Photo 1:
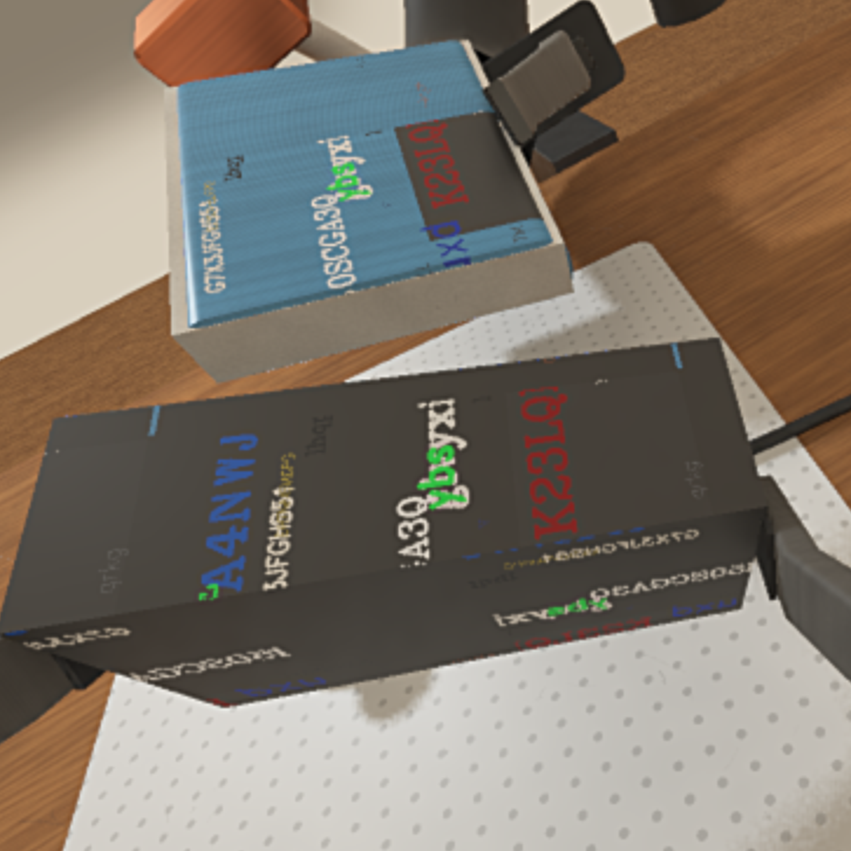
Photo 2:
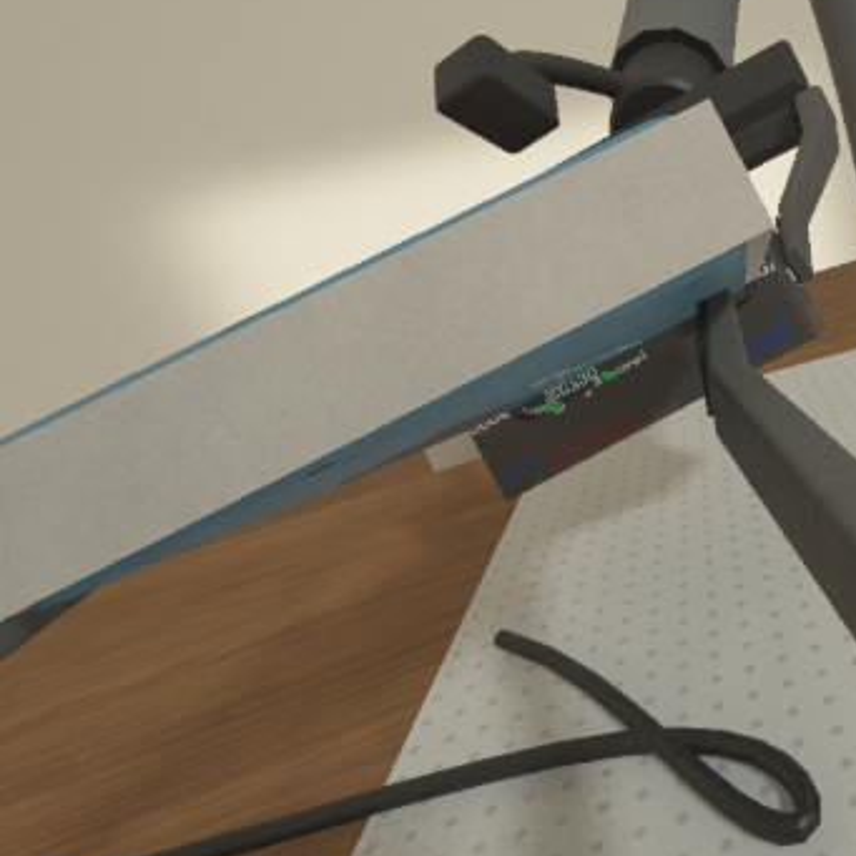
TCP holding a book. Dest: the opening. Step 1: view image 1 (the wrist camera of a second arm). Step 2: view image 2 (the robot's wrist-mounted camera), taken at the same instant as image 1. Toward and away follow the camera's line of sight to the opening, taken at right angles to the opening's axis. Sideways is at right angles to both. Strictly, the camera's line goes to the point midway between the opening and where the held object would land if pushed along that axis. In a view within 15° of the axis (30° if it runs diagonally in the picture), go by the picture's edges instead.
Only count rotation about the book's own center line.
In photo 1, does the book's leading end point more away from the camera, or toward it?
toward
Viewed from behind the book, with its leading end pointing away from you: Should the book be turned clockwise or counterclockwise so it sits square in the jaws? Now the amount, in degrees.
clockwise, 20 degrees
